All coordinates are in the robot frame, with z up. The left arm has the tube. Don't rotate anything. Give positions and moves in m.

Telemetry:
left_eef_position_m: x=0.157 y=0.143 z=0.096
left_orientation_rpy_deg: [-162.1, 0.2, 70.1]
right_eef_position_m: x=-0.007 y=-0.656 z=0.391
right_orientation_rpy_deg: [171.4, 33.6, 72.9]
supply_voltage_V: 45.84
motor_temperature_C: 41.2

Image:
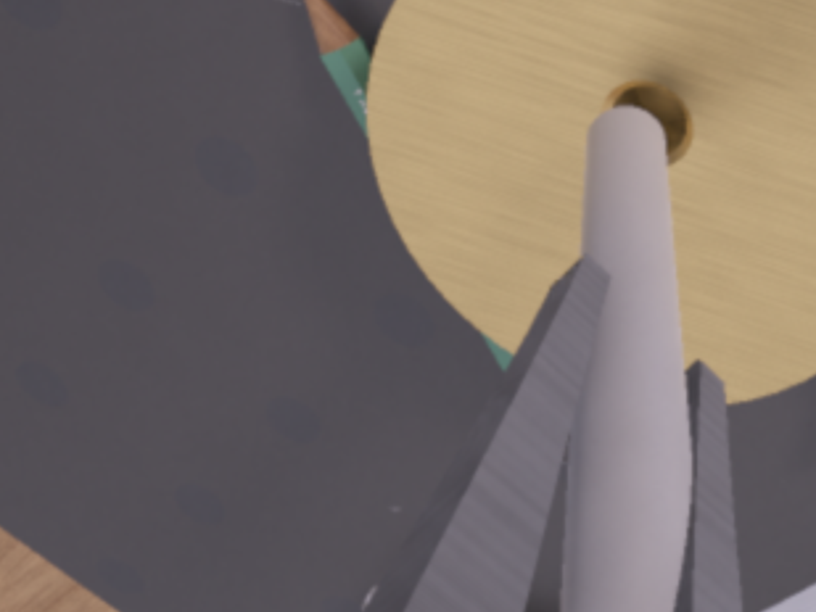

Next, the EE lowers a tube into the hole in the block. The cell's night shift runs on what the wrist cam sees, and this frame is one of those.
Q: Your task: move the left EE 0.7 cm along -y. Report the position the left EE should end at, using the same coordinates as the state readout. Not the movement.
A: x=0.157 y=0.136 z=0.096

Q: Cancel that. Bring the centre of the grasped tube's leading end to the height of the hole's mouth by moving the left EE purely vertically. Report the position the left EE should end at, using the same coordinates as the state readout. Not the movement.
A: x=0.157 y=0.143 z=0.085
